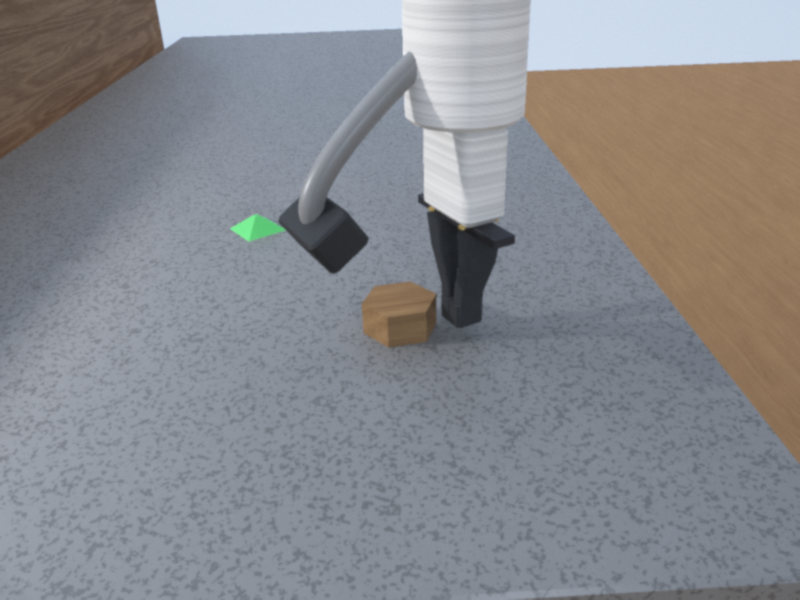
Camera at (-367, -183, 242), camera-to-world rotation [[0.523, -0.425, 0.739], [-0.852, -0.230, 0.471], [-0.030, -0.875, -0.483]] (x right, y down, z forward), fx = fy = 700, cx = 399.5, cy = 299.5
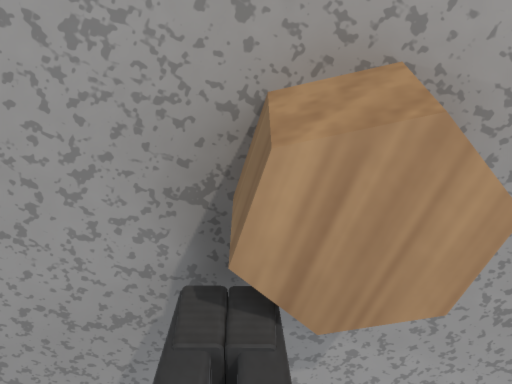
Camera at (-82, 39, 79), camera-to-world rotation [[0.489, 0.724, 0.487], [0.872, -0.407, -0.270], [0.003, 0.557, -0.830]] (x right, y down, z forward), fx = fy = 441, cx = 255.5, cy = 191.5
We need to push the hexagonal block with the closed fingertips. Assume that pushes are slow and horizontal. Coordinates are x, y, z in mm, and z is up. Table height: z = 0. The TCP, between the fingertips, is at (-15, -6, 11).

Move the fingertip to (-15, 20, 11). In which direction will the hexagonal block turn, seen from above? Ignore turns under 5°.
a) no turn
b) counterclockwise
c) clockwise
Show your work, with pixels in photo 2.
The push goes from (228, 314) to (328, 275).
In photo 2, it goes mostly right.
The center of mass is at (357, 204).
The push's line passes below the center of mass.
Pushing right, below the center of mass, turns it counterclockwise.
Answer: b

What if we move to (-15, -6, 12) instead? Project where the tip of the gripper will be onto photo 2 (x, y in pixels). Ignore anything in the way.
(228, 320)

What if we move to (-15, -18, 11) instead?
(185, 331)
